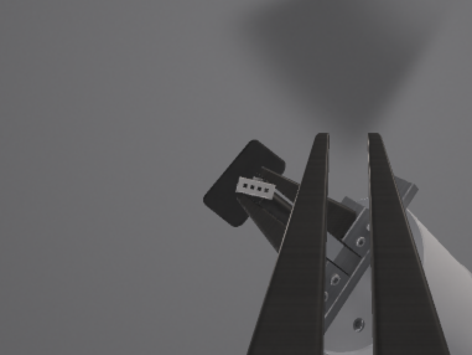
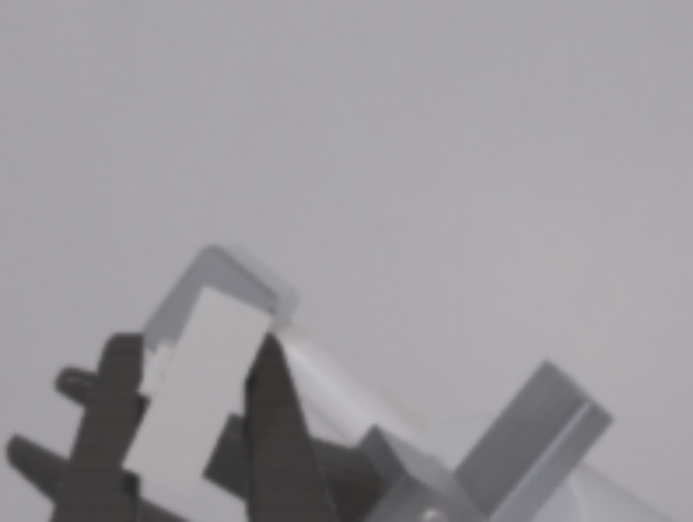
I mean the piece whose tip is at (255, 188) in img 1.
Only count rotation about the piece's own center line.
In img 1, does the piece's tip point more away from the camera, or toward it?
Toward
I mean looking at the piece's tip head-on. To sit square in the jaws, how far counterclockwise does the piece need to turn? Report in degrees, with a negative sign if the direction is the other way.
-24
